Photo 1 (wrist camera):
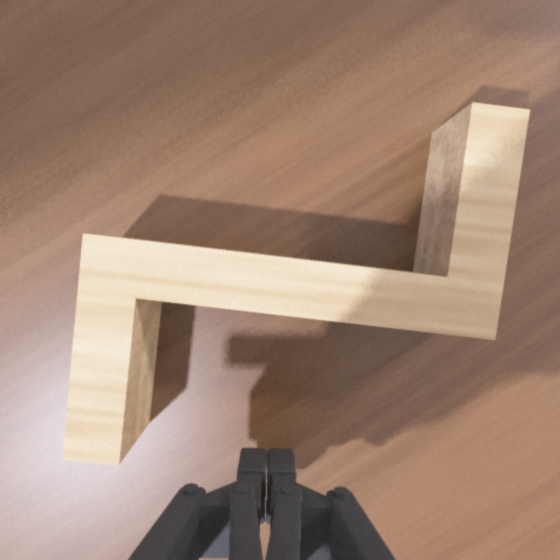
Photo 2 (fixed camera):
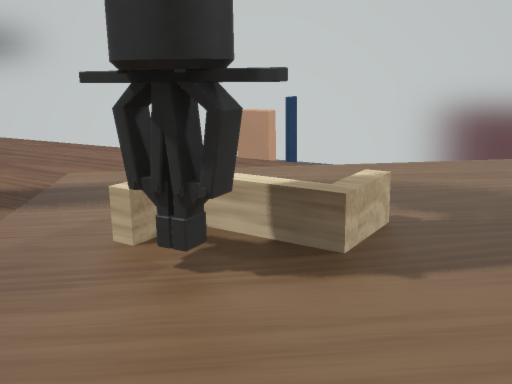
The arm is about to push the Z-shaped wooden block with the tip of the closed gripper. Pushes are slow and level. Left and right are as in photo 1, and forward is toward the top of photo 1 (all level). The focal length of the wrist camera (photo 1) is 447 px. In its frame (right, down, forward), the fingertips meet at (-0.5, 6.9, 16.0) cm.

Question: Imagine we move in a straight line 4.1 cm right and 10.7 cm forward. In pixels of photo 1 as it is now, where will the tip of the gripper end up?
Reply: (385, 170)

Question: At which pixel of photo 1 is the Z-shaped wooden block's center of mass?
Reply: (290, 283)

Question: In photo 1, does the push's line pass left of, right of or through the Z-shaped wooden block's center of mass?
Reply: Right of it

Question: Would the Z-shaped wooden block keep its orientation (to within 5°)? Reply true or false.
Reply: false
